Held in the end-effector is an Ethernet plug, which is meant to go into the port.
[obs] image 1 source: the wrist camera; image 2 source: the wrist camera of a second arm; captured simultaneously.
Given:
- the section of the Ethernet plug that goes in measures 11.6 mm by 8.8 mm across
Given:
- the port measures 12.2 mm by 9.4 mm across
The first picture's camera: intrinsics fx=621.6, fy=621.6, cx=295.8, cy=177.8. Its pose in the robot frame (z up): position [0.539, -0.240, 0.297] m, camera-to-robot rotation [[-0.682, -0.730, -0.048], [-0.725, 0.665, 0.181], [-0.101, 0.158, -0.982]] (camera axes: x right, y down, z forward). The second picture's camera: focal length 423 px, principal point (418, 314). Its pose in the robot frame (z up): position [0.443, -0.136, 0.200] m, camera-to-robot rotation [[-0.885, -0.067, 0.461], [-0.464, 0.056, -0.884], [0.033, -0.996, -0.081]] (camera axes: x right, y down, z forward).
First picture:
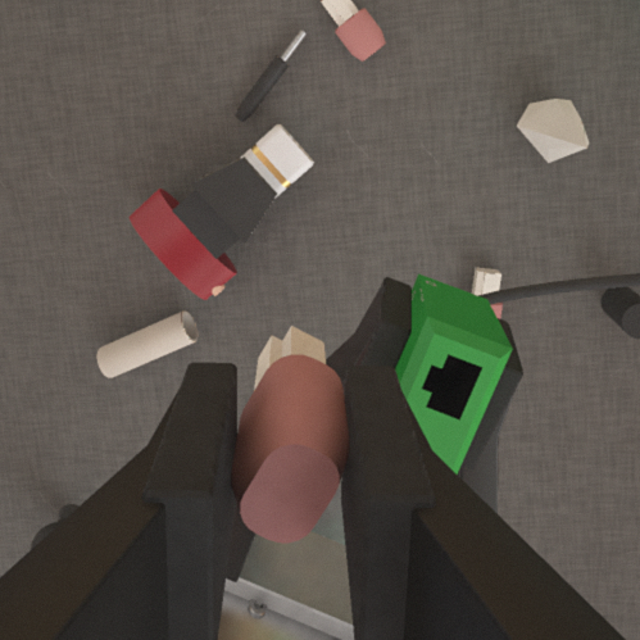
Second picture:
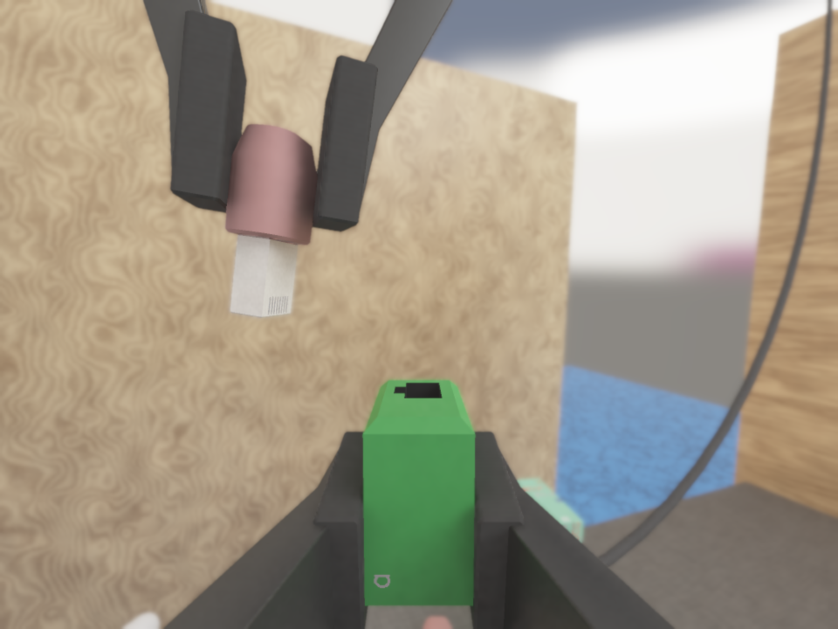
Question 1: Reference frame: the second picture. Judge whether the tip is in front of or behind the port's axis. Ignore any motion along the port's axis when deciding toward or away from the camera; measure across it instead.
behind
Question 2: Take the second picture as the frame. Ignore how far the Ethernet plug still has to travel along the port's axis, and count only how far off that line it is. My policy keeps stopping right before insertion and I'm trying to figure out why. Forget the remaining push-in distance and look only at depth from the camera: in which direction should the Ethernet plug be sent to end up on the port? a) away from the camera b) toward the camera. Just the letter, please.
b
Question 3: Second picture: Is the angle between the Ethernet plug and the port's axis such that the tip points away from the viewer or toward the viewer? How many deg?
away, 2°
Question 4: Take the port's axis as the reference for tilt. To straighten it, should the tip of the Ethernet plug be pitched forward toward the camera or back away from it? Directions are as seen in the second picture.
The tip should be pitched forward toward the camera.
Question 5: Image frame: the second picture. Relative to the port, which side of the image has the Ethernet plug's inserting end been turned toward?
Left
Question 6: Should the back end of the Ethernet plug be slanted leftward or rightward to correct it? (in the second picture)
It should be slanted leftward.
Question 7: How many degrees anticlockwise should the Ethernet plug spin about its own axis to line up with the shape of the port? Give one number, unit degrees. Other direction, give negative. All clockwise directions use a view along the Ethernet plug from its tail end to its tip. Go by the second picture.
10
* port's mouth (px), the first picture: (454, 387)
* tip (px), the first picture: (292, 359)
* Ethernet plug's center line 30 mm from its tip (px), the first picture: (289, 469)
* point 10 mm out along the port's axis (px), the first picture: (460, 413)
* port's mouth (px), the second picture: (422, 389)
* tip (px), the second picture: (262, 313)
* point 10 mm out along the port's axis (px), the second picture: (422, 341)
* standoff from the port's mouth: 16 mm
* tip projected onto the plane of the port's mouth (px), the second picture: (264, 389)
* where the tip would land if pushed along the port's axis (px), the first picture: (302, 326)
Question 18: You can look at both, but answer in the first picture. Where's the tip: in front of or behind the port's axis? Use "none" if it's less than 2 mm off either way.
in front
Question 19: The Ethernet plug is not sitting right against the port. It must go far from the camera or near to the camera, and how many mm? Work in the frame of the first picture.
Far from the camera, by 11 mm.
